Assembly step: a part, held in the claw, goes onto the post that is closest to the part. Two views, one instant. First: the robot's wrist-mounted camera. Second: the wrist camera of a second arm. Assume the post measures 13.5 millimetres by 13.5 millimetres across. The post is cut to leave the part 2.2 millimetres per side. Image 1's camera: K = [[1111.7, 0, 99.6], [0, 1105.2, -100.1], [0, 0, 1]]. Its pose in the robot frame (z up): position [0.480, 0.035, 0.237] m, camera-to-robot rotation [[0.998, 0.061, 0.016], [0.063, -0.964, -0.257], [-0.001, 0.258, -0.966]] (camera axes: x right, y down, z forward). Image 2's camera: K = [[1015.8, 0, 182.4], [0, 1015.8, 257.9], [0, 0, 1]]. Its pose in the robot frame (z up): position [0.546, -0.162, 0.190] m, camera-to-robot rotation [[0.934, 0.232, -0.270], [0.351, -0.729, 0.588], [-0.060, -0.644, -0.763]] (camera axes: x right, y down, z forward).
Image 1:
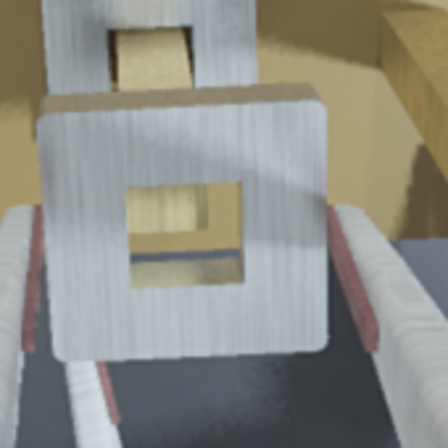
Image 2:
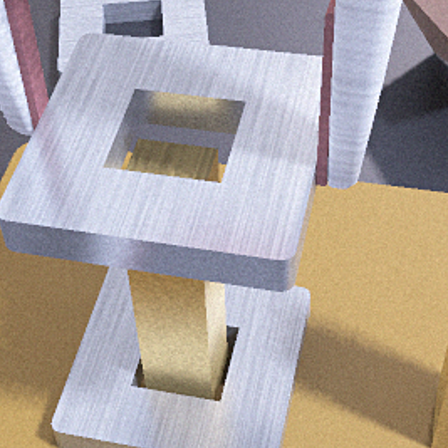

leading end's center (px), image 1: [182, 211]
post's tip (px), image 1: [165, 194]
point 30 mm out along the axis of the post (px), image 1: [178, 307]
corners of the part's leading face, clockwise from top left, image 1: [37, 94], [317, 80], [318, 321], [56, 334]
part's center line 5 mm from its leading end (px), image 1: [184, 228]
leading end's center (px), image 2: [179, 167]
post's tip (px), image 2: [167, 172]
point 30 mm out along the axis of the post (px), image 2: [151, 17]
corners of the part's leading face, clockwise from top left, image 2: [88, 65], [337, 92], [292, 295], [1, 251]
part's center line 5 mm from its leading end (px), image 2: [177, 144]
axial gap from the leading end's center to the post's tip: 3 mm
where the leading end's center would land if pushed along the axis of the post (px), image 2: [180, 180]
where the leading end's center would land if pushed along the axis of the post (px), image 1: [181, 202]
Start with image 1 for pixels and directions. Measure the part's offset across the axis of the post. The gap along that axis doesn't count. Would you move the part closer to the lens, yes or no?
Yes
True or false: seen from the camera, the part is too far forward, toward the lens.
False
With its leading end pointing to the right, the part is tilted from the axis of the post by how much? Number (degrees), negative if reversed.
0
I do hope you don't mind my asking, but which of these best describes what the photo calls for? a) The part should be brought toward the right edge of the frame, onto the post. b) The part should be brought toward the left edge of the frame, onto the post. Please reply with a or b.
b
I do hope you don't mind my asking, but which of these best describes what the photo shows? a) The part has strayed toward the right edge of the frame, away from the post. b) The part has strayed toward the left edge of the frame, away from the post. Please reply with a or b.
a
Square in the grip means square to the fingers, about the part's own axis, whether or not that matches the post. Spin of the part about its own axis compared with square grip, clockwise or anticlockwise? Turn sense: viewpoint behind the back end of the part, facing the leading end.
anticlockwise
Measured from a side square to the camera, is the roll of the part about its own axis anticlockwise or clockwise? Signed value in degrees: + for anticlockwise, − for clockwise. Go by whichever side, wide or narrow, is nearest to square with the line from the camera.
-5
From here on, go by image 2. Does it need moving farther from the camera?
Yes.
